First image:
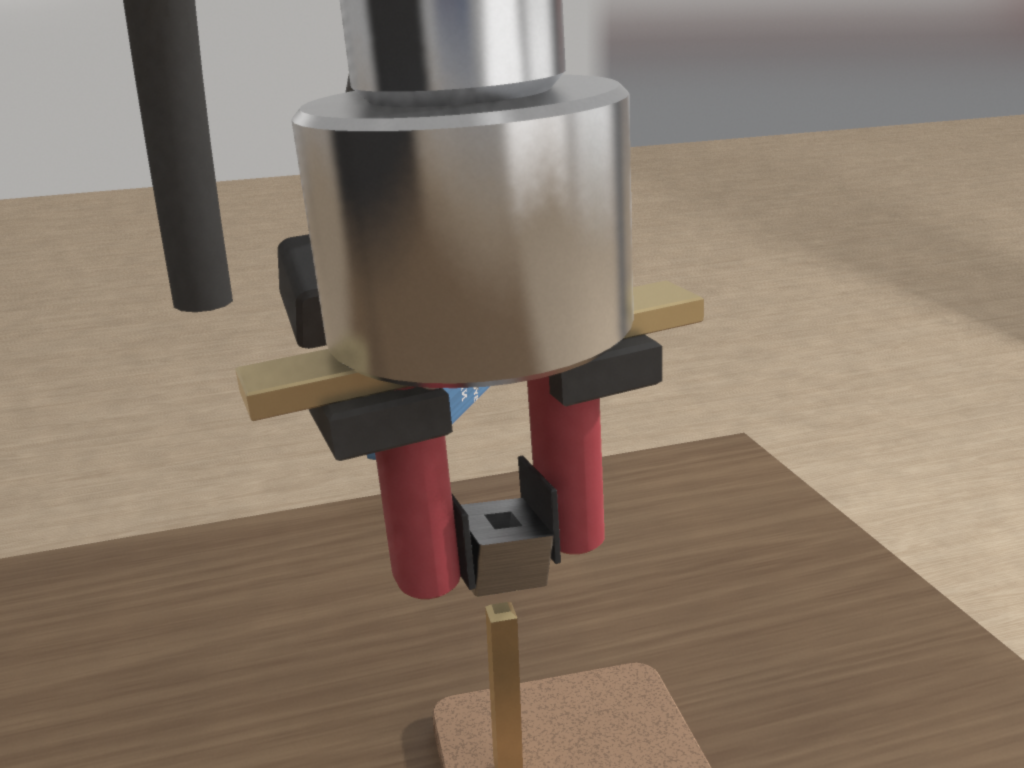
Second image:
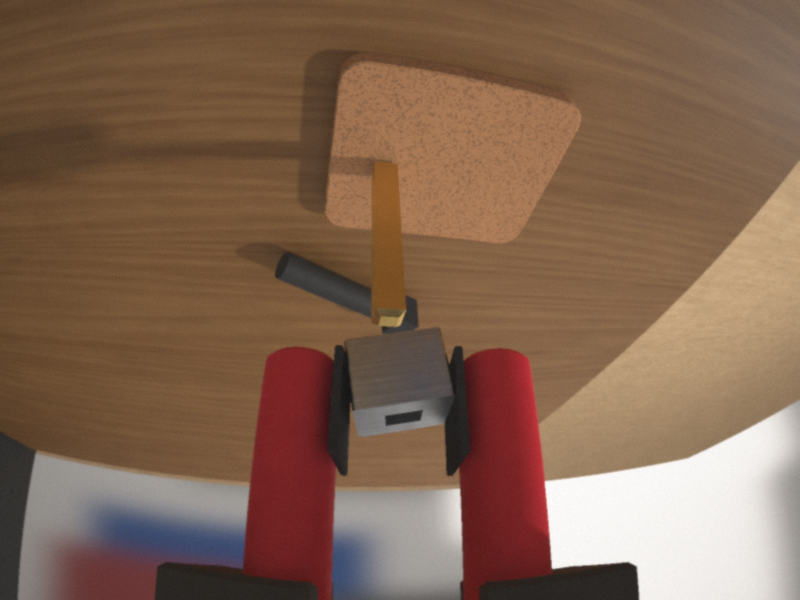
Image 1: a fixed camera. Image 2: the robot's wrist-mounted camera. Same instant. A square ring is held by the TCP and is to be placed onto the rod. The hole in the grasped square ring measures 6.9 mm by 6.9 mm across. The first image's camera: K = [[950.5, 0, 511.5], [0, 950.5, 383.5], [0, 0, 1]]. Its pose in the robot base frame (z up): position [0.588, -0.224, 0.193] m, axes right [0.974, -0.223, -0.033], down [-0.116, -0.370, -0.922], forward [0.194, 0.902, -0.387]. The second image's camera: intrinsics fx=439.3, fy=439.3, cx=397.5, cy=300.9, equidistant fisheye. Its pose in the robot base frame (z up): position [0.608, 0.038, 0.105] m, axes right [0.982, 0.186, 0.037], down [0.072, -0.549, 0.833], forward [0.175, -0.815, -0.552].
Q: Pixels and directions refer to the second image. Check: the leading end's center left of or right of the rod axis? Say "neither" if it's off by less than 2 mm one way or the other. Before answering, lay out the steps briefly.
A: Leading end at (391, 353), rod at (388, 321)
Gap along the axis ≈ 8.8 mm
Pushed straight on, it lands at (390, 316)
Its miss has a component of 2.2 px right
Scale that way ≈ 4.73 px/mm
Offset = 2.2 / 4.73 = 0.5 mm
So: neither
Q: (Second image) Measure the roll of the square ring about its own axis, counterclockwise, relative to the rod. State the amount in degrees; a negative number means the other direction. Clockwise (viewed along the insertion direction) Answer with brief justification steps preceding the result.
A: Across its leading end, its midline runs from (346, 359) to (436, 347)
Matched to the rod, that would run from (346, 356) to (434, 350)
So it's rolled about 10° counterclockwise
So: 10
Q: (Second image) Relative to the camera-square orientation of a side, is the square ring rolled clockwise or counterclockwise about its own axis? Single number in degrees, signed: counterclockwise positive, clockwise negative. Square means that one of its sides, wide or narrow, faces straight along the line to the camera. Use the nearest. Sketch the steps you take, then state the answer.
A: Across its leading end, its midline runs from (346, 359) to (436, 347)
Square to the camera, that would run from (347, 361) to (436, 345)
So it's rolled about 5° clockwise
So: -5
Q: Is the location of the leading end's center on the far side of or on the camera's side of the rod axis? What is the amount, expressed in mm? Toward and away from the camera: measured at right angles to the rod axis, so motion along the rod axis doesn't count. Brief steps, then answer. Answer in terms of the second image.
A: The second image: leading end at (391, 353), rod at (388, 321)
The first image: leading end at (497, 570), rod at (501, 607)
Let g be the gap along the axis, d the offset away from the second image's camera, and s the offset to the right in the second image
s ≈ 0.5 mm
In the second image it looks 6.4 mm out along the axis: 0.86 g + 0.51 d = 6.4
In the first image it looks 8.5 mm out along the axis: 0.81 g - 0.55 d + 0.21 s = 8.5
Solving: g = 8.8 mm, d = -2.3 mm
So: camera's side, 2.3 mm
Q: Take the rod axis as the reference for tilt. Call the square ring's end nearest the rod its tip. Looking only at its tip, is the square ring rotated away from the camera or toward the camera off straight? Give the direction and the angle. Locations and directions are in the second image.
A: Toward the camera, 2°
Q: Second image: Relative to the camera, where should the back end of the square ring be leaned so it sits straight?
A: Toward the camera
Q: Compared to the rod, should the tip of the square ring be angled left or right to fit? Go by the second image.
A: Right.
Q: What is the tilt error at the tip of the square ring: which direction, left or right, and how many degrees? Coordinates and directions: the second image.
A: Left, 7°
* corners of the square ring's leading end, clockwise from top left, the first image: (448, 555), (517, 546), (548, 586), (475, 598)
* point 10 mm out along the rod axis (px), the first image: (499, 572)
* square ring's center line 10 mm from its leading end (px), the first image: (501, 533)
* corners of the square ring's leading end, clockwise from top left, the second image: (342, 339), (440, 325), (432, 365), (350, 376)
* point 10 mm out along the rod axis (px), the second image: (389, 364)
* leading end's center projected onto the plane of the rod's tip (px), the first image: (499, 602)
